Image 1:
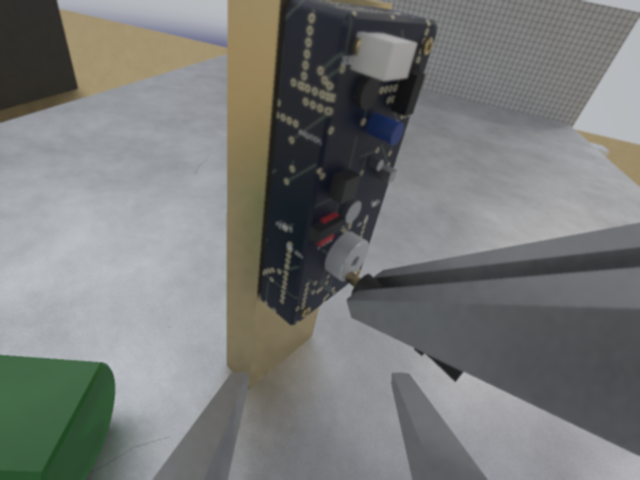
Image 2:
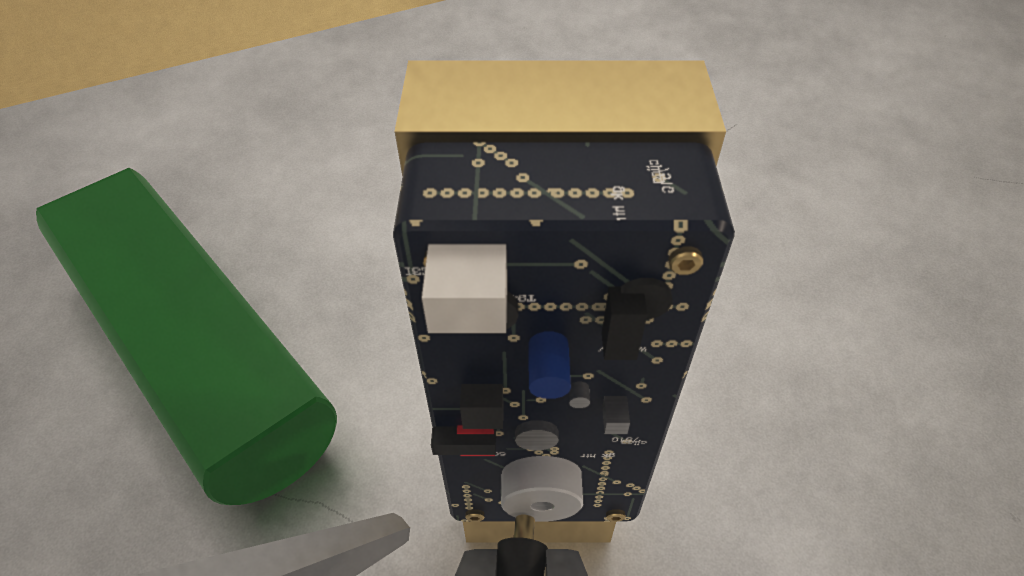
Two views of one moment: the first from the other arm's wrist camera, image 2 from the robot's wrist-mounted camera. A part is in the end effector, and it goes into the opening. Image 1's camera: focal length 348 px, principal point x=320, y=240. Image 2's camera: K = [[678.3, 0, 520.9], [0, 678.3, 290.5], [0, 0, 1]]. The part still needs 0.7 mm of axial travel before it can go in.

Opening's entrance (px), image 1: x=355, y=261
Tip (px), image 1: x=348, y=275
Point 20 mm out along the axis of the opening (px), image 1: x=409, y=297
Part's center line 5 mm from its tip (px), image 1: x=360, y=285
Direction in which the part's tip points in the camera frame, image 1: [-0.69, -0.52, 0.51]
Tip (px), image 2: x=525, y=518
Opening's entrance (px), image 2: x=542, y=506
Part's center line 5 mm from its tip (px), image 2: x=522, y=545
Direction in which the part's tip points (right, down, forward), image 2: [0.09, -0.76, 0.64]
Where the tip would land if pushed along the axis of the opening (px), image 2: x=525, y=514
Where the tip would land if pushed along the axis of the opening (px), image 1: x=347, y=274
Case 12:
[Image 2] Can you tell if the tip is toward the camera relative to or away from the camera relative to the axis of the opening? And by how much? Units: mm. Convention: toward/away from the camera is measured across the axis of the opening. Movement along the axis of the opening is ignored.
4 mm away
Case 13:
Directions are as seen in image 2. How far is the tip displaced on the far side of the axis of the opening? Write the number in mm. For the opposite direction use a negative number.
+4
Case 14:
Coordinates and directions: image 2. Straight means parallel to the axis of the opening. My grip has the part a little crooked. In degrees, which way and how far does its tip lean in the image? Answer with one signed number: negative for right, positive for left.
-5°
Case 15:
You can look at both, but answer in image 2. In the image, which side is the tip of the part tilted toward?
Right
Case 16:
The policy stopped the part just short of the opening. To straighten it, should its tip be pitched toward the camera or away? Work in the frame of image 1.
Its tip should be pitched toward the camera.
